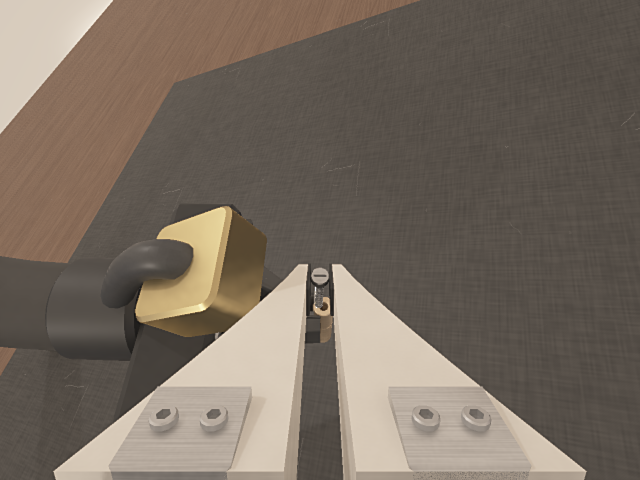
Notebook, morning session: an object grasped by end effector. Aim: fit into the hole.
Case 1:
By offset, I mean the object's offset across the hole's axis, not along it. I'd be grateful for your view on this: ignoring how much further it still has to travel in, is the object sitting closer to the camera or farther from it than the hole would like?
closer

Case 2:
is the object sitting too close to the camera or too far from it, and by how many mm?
too close to the camera, 2.4 mm

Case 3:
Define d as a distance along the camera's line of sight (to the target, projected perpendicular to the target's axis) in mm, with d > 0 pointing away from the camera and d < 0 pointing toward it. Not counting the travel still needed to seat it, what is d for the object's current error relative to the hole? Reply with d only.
-2.4

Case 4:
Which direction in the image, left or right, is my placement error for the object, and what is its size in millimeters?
Left, 2.5 mm

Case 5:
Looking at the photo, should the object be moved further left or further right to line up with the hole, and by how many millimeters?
Further right, 2.5 mm
